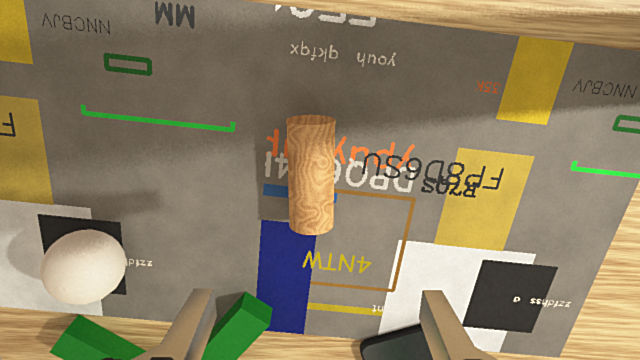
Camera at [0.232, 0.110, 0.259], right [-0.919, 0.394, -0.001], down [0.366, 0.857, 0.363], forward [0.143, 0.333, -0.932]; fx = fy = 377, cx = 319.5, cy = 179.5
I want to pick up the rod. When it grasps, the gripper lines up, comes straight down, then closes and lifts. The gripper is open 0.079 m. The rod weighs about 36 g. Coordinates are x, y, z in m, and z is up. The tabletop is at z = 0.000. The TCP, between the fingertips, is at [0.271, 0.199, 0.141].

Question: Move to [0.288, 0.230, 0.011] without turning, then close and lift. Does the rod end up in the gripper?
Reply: Yes

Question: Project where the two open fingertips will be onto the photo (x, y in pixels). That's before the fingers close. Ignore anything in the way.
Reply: [261, 224] and [367, 225]

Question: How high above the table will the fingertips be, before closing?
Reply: 0.011 m

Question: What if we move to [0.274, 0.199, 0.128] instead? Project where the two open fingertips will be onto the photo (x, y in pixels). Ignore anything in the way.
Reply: [217, 283] and [405, 285]

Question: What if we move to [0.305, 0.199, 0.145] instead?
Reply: [135, 337] and [338, 339]

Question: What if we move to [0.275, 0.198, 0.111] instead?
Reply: [223, 261] and [395, 262]

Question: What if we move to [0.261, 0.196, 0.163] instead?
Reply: [220, 331] and [462, 333]

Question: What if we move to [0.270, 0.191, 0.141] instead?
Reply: [207, 286] and [416, 287]

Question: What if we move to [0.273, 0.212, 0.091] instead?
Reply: [249, 257] and [401, 258]
